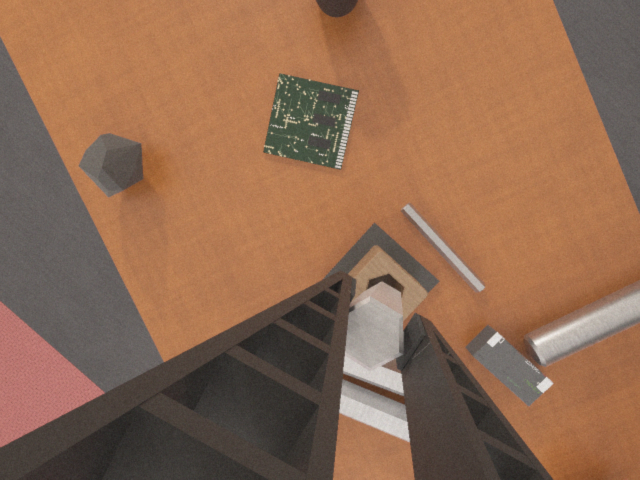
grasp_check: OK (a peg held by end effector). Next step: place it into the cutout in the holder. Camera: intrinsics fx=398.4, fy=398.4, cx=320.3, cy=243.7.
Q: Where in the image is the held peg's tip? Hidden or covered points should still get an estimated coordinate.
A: (382, 302)
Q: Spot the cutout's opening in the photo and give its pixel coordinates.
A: (384, 293)
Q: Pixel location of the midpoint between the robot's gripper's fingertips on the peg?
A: (375, 312)
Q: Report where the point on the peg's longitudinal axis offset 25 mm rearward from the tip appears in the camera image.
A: (380, 307)
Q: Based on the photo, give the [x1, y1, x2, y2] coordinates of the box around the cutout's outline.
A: [365, 274, 404, 312]
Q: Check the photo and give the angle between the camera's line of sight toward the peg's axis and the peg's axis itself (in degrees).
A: 6
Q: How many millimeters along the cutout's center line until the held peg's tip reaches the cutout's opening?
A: Unclear when looking along the axis: probably 3 to 27 mm. A side view would help.
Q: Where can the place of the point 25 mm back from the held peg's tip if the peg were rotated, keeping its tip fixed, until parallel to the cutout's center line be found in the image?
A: (387, 315)
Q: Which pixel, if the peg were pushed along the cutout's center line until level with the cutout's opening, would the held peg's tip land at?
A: (380, 297)
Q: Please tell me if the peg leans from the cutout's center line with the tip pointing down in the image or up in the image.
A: down
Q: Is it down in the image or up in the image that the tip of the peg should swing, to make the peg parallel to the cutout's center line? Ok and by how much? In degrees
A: 8° up
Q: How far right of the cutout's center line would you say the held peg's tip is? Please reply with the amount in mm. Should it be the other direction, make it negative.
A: -2.5
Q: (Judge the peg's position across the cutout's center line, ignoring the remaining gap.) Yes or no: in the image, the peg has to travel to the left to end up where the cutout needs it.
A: No
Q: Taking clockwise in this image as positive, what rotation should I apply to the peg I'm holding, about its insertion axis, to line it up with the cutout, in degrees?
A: +13°
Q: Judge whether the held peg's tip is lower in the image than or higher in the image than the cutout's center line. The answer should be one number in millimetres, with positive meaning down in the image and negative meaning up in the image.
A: 1.9
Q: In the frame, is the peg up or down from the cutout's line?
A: It's down from the line in the frame.
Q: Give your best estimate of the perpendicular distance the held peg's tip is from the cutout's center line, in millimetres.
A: 3.1
